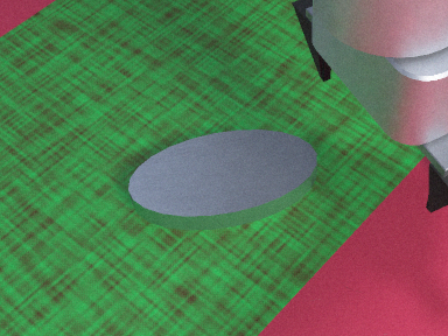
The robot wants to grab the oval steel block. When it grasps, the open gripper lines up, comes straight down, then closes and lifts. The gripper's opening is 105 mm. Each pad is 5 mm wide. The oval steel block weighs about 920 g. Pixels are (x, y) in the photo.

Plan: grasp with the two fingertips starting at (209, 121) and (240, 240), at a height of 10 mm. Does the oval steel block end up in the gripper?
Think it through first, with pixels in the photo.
Way in: clear.
The fingers overlap it by 7 mm from their tips.
Width at the pads: 69 mm
Once gripped, the pads press on it head-on.
Weight: about 920 g
Center of mass: (224, 178), 1 mm horizontally from the middle of where it's gripped
The pads can hold that.
Answer: Yes
